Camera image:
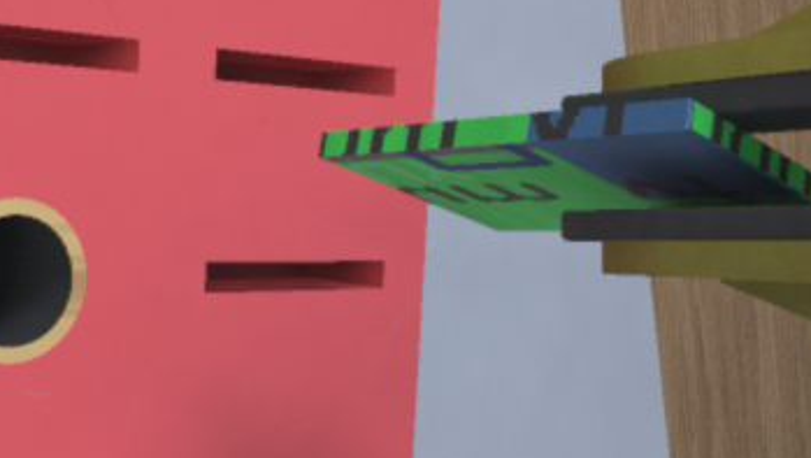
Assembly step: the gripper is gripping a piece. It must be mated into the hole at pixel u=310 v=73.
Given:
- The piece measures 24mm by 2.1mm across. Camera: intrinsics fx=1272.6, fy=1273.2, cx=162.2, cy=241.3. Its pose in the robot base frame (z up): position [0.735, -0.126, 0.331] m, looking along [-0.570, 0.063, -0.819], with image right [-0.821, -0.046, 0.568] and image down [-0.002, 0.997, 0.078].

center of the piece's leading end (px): (413, 185)
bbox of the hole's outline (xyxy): [214, 48, 395, 96]
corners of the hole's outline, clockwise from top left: (216, 48), (395, 68), (394, 96), (214, 80)
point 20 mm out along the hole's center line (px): (452, 67)
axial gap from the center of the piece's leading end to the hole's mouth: 24.5 mm
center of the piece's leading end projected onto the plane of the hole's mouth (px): (239, 175)
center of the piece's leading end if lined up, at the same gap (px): (489, 65)

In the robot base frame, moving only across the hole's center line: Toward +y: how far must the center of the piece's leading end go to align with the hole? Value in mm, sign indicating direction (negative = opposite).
-11.0

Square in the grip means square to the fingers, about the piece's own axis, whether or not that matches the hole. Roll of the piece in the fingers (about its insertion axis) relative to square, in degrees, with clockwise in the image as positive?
14°

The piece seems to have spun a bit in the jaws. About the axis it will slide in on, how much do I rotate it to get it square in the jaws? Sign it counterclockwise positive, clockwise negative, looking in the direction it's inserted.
14°

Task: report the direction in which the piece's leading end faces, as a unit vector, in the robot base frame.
[0.06, 0.08, -1.00]

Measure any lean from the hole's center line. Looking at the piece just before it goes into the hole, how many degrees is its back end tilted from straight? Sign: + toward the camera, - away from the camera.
-4°

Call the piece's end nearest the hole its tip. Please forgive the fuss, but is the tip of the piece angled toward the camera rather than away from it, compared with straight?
Yes

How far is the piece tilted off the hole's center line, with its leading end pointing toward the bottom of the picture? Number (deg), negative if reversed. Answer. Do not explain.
+4

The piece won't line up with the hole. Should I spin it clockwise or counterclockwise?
Spin it 14° counterclockwise.

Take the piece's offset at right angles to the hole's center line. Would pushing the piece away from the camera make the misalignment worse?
No

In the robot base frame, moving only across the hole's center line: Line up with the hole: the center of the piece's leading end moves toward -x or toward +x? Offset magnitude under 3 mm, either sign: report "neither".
-x

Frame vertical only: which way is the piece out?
Toward the bottom

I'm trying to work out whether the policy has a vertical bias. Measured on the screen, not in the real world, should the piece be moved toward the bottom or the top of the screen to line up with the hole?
Top
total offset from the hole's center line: 14.1 mm
